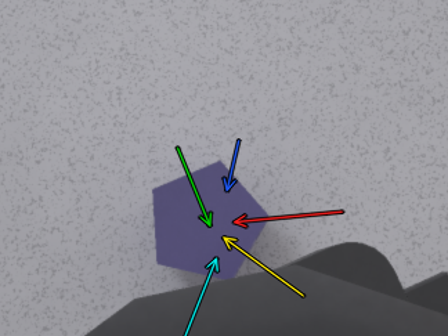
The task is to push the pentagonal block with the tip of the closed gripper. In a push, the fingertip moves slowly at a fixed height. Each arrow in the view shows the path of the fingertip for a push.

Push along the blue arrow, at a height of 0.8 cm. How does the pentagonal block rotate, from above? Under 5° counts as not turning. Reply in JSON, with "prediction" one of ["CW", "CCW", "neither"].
{"prediction": "neither"}
